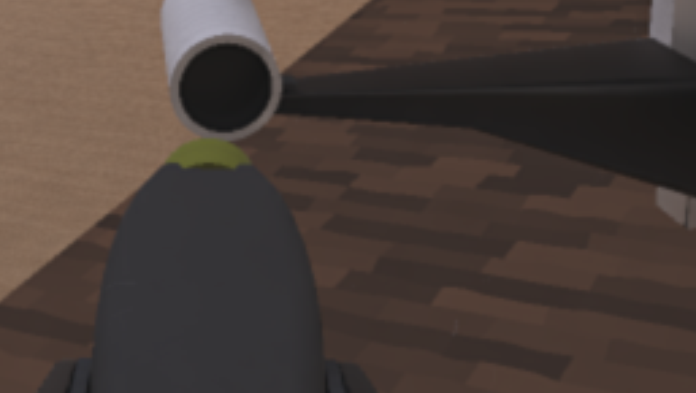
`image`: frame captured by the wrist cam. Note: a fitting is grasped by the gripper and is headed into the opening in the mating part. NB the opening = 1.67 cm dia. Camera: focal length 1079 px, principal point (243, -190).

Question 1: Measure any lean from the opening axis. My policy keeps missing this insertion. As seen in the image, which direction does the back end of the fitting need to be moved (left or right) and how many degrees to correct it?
Right, 5 degrees

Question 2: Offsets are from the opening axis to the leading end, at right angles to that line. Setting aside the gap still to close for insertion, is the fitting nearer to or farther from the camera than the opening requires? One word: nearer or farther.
farther

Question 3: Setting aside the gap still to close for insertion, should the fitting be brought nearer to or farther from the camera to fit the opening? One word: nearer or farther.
nearer

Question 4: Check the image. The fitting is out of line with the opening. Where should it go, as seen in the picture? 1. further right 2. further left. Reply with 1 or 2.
1

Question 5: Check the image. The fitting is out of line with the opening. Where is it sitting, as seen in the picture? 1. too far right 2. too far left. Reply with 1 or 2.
2
